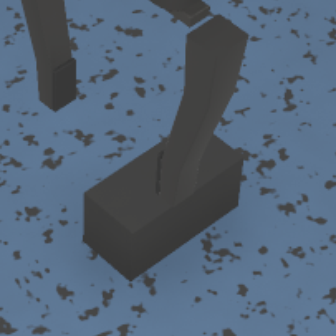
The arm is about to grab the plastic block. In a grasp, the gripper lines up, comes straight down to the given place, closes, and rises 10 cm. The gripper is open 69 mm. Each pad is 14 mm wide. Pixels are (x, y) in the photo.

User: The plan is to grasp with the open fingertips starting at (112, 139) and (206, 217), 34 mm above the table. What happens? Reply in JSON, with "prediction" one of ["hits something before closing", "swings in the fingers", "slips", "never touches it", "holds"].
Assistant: {"prediction": "holds"}
